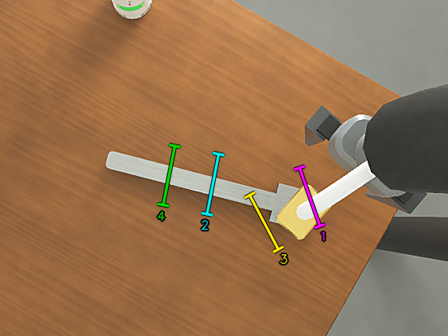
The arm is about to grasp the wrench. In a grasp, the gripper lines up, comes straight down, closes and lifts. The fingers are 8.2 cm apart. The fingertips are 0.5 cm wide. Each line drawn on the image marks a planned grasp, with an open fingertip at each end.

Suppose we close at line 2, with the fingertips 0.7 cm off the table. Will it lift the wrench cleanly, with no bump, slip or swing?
Yes
